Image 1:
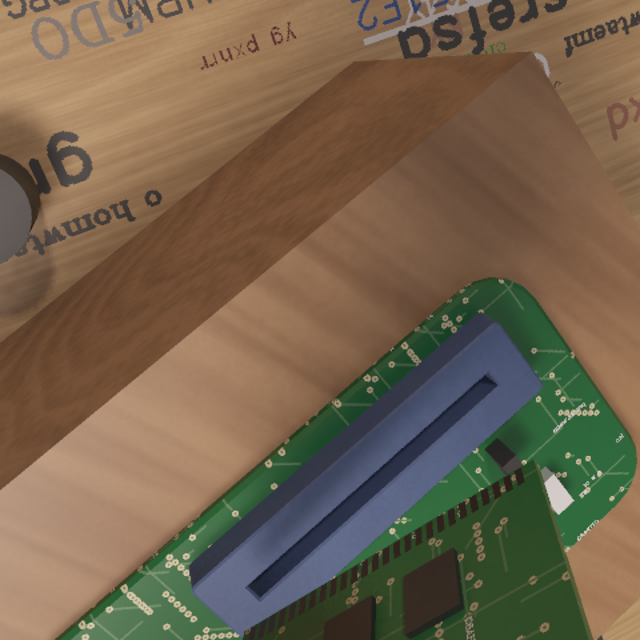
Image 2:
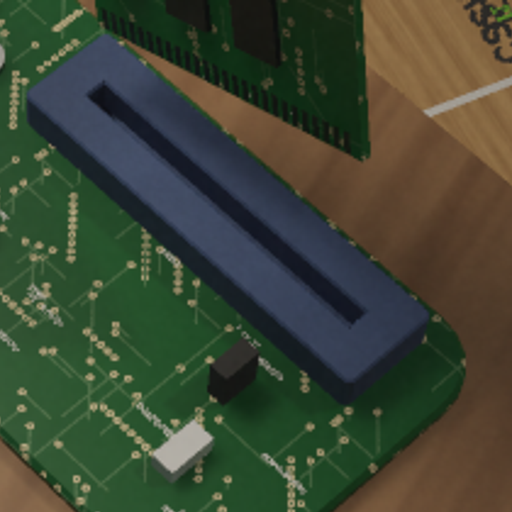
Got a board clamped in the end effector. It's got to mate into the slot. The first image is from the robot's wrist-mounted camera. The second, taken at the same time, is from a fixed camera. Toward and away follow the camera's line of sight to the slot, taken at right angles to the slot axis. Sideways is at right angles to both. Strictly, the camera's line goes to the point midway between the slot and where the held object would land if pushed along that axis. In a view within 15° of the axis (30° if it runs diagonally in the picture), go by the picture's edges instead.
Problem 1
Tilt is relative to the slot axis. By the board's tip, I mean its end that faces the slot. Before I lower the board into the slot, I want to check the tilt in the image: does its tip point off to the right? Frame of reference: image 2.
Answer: Yes
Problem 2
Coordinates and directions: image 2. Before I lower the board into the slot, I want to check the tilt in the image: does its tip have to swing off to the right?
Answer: No
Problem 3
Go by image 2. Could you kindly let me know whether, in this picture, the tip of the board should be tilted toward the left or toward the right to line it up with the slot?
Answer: The tip should be tilted toward the left.
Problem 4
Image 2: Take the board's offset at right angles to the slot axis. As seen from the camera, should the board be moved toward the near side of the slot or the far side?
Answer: near
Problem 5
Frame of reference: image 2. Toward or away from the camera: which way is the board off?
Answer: Away from the camera
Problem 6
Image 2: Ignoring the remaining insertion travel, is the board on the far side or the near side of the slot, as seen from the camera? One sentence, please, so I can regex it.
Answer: It is on the far side.
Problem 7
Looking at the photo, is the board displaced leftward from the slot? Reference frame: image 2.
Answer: Yes
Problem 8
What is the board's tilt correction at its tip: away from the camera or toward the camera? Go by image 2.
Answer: The tip needs 16.9° away from the camera.
